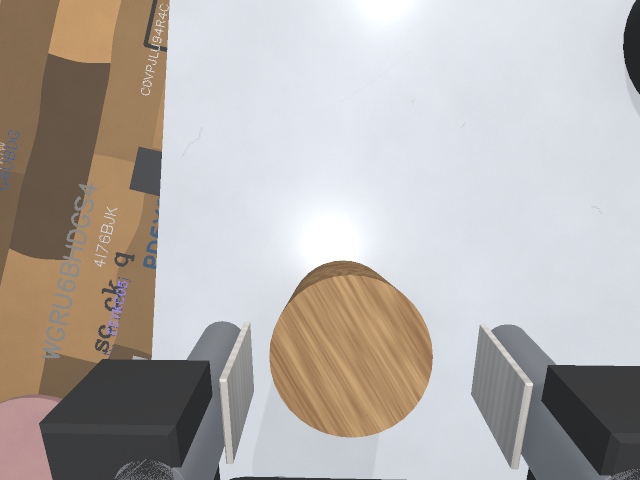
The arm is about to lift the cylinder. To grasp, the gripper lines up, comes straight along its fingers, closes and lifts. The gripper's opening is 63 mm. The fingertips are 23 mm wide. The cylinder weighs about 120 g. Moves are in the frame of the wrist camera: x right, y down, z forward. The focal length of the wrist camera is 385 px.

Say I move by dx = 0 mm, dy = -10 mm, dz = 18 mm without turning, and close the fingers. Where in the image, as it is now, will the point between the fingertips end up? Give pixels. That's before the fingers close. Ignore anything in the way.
(356, 310)

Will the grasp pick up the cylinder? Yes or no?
No
